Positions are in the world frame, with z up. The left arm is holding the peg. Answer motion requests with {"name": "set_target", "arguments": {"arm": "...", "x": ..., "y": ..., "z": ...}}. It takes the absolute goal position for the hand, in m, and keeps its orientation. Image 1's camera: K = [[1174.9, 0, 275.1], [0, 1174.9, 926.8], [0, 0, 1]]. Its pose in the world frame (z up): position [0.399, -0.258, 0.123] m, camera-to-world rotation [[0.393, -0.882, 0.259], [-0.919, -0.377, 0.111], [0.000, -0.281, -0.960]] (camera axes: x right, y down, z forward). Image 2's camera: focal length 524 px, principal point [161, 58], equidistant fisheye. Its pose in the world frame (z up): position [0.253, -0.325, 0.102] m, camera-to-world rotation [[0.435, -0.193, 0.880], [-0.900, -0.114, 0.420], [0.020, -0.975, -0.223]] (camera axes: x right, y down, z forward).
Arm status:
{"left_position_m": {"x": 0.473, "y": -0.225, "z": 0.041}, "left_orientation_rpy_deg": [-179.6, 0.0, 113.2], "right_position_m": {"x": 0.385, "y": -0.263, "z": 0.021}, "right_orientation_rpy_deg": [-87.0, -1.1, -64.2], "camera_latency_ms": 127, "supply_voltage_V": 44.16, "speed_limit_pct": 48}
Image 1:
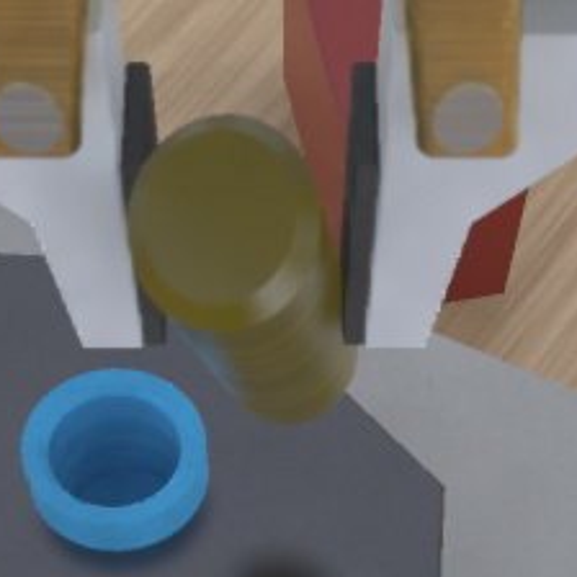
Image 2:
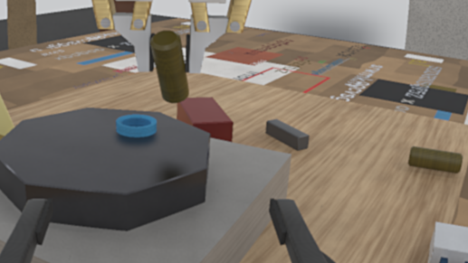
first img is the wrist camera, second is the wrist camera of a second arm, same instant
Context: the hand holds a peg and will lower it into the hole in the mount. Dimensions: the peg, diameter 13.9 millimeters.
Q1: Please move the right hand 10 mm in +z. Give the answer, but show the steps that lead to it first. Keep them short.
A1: Now at {"x": 0.385, "y": -0.263, "z": 0.021}
Move by {"x": 0.000, "y": 0.000, "z": 0.010}
x: 0.385 + 0.000 = 0.385
y: -0.263 + 0.000 = -0.263
z: 0.021 + 0.010 = 0.031
Answer: {"name": "set_target", "arguments": {"arm": "right", "x": 0.385, "y": -0.263, "z": 0.031}}
